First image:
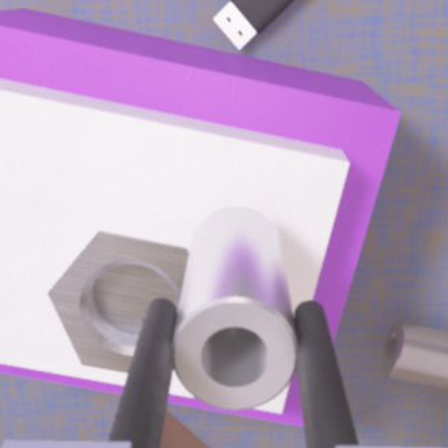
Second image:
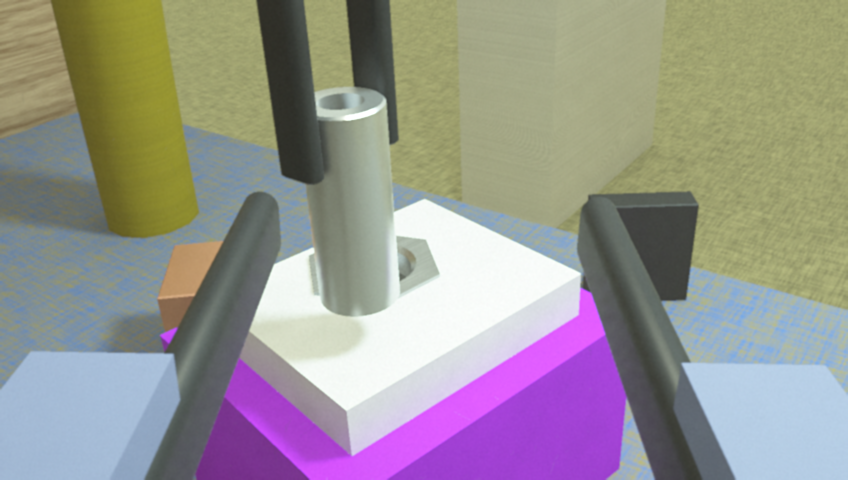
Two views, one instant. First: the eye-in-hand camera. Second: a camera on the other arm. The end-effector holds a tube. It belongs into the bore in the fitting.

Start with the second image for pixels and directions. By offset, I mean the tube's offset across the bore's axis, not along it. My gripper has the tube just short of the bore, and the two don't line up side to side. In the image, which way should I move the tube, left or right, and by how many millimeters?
Right, 5 mm
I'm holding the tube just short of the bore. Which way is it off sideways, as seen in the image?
Left.
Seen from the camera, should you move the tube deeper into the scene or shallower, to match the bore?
Deeper
